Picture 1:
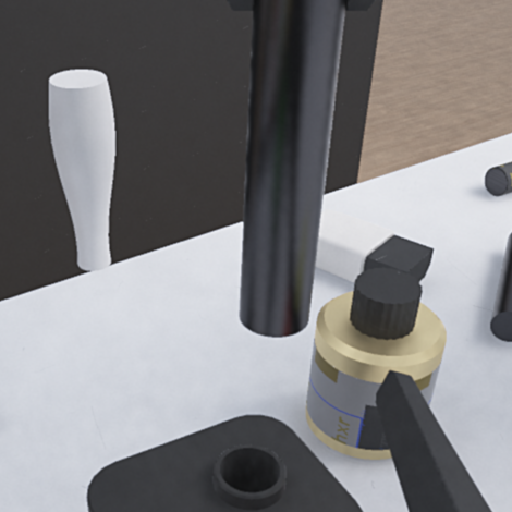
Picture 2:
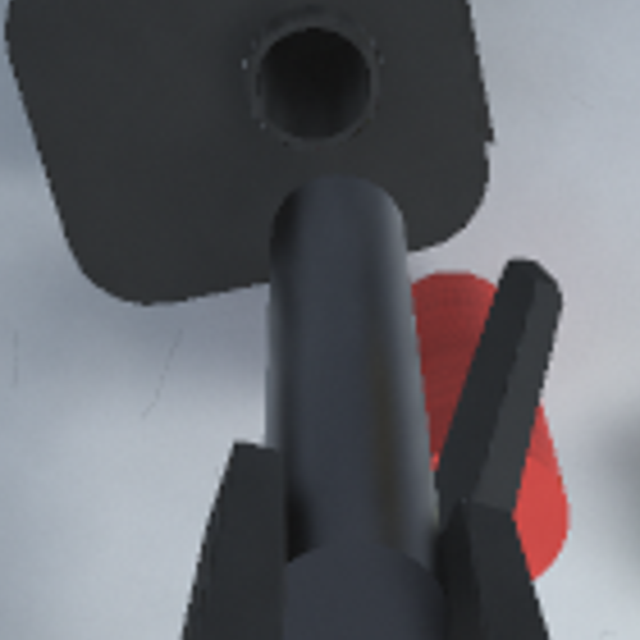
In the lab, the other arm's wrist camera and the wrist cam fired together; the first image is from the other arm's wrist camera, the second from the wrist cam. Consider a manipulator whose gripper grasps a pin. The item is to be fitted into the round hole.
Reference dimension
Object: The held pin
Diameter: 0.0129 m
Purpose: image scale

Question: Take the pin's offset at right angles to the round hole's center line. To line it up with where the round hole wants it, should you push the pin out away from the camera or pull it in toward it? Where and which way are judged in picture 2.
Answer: Pull in
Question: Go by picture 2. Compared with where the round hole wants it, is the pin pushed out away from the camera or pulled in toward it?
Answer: Pushed out
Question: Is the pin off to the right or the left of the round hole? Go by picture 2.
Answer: It's off to the right.
